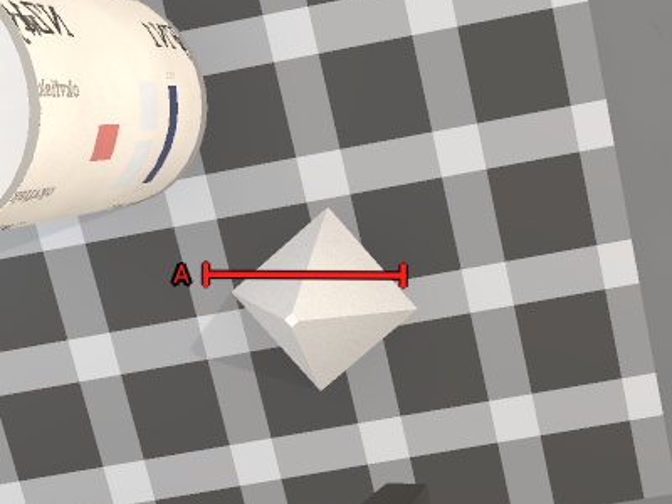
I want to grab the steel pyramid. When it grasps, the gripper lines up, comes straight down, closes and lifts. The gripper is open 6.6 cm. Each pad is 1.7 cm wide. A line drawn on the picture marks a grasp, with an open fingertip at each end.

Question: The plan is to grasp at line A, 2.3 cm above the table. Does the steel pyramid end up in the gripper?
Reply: No.
